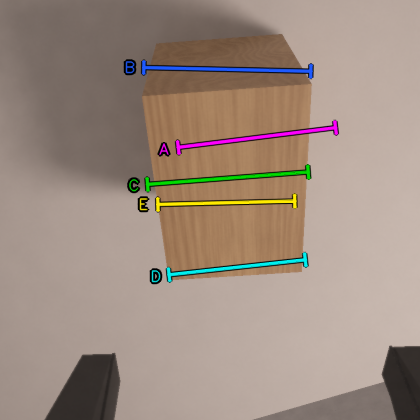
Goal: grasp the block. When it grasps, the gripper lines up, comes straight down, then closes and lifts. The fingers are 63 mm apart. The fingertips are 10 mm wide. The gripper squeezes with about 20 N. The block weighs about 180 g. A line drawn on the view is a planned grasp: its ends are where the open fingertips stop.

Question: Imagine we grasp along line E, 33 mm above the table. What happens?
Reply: It's held firmly, and lifts cleanly.
